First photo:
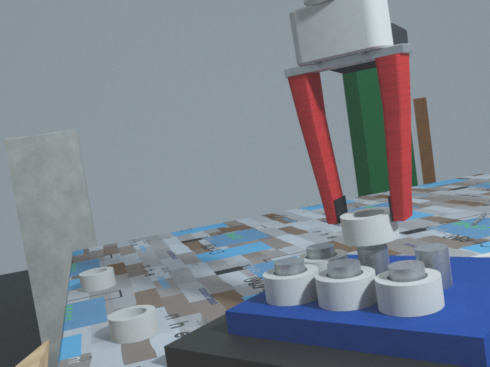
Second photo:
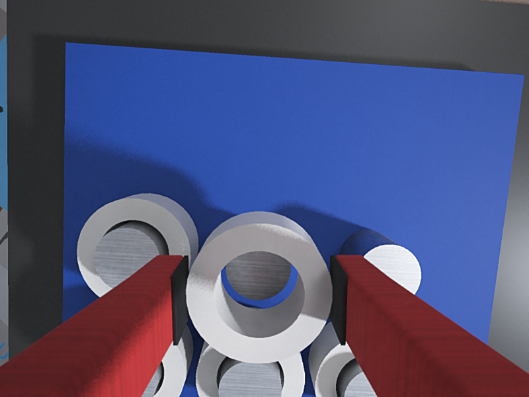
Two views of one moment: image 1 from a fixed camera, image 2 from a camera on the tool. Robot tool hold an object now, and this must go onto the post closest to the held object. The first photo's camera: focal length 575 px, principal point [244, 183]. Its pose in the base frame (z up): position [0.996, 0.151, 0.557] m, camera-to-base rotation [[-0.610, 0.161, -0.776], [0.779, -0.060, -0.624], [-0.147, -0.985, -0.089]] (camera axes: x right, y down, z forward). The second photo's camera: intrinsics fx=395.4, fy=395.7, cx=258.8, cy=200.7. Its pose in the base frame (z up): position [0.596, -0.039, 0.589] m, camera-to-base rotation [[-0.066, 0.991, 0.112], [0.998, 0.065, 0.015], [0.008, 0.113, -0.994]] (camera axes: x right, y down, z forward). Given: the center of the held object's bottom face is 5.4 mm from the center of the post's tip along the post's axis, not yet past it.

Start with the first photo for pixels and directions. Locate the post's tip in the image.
[371, 246]

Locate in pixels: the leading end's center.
[371, 239]

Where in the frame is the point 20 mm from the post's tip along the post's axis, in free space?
[368, 219]

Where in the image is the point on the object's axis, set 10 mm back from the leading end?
[369, 225]

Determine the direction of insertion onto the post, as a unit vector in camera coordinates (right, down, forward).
[0.15, 0.99, 0.09]

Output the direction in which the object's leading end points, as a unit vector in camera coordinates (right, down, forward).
[0.17, 0.98, 0.11]

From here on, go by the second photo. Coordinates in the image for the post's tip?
[258, 268]

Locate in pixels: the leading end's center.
[259, 272]

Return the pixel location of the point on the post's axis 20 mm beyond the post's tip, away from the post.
[258, 289]

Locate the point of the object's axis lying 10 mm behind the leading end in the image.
[259, 283]

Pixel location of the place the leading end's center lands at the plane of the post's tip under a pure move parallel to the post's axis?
[259, 267]

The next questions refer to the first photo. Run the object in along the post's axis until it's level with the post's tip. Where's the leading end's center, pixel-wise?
[372, 246]
